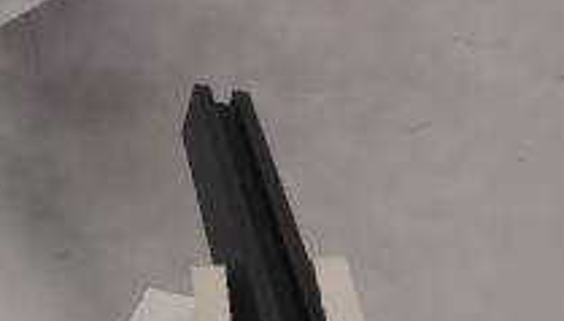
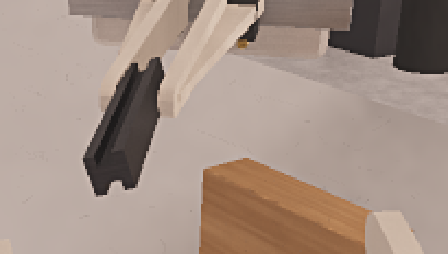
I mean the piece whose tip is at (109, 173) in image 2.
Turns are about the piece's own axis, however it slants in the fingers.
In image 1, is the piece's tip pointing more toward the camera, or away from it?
away

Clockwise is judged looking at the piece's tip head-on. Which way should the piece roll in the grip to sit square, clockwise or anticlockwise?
clockwise

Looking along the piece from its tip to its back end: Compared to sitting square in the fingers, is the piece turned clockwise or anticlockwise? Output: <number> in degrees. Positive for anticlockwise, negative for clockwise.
17
